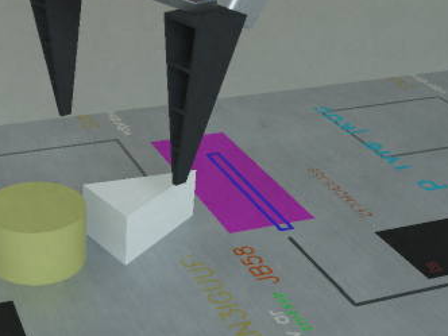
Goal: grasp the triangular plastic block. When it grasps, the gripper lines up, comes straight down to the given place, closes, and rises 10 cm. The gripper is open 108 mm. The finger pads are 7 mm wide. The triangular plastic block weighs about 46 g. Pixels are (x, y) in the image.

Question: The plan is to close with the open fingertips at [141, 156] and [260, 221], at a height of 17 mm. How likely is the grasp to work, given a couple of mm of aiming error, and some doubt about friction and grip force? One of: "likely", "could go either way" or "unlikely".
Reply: could go either way
